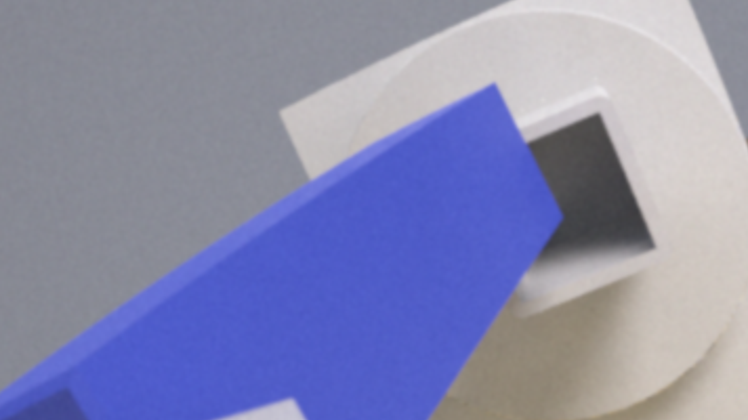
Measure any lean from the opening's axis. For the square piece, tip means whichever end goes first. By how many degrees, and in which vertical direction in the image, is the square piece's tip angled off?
8° up
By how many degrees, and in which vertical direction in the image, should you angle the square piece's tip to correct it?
8° down
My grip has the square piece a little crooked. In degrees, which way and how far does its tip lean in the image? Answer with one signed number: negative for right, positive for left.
-11°
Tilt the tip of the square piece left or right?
Left
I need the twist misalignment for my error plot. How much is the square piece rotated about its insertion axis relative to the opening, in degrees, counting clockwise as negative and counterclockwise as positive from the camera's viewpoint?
2°
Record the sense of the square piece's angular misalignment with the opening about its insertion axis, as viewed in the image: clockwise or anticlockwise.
anticlockwise
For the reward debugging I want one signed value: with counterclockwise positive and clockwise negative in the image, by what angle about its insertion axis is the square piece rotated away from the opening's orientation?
2°
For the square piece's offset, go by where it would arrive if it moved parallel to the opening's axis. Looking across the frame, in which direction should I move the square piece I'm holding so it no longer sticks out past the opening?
To the right.
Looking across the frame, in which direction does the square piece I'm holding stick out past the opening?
To the left.
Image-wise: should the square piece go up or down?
Down
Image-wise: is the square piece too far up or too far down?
Too far up
